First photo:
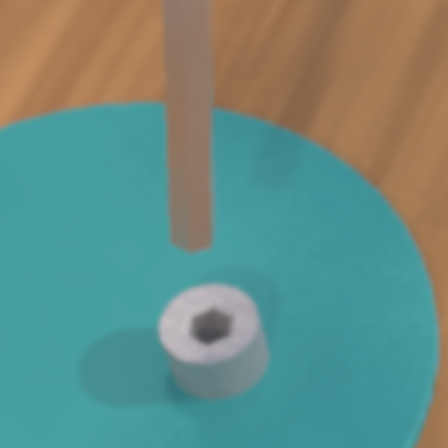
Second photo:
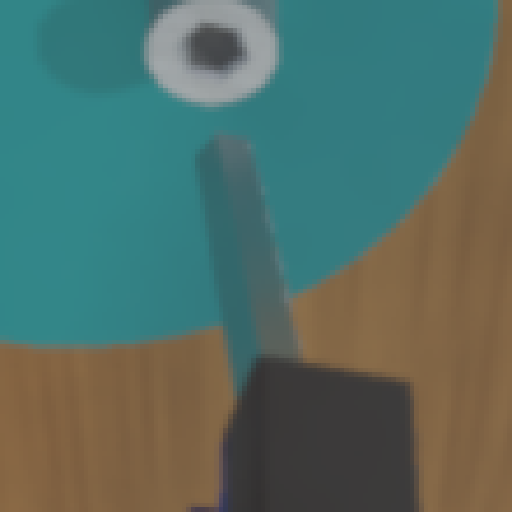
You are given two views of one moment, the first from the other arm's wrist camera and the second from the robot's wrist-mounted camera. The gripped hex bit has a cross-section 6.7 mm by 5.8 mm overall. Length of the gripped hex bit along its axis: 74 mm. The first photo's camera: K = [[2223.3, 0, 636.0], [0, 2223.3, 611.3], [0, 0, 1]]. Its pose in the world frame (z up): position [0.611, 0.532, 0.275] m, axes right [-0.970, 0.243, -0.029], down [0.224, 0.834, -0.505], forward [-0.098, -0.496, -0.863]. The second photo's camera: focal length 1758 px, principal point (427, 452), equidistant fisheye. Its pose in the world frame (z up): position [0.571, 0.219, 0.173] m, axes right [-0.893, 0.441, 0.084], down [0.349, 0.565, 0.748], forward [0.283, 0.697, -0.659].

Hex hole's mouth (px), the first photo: (208, 323)
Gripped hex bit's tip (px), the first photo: (192, 240)
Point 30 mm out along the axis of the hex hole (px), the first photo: (166, 189)
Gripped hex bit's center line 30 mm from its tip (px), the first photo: (188, 57)
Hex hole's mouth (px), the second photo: (212, 51)
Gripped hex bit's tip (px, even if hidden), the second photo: (225, 159)
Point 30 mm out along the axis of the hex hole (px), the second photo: (209, 227)
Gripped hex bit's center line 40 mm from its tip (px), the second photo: (264, 351)
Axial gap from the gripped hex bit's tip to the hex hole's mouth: 19.4 mm
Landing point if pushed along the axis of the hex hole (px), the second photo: (226, 50)
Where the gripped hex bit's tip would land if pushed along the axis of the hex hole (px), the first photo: (218, 325)
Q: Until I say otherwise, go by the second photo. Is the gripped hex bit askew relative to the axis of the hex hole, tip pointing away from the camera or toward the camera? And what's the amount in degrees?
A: Away, 15 degrees
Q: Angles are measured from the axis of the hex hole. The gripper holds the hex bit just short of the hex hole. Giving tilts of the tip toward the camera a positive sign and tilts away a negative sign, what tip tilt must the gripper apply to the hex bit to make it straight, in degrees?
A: +15°
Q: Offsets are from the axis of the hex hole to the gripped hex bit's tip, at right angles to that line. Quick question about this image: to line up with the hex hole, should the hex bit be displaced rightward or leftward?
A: It should be displaced leftward.
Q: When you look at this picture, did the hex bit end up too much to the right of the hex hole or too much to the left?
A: right
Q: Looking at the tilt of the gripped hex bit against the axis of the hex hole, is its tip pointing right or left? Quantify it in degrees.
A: Left, 5 degrees
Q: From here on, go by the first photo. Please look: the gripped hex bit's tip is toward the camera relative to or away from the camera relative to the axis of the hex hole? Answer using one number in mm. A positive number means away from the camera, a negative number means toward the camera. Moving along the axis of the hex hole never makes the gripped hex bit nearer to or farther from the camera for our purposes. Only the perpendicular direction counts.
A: -0.8
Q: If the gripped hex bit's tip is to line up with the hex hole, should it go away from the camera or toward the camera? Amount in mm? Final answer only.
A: Away, 0.8 mm
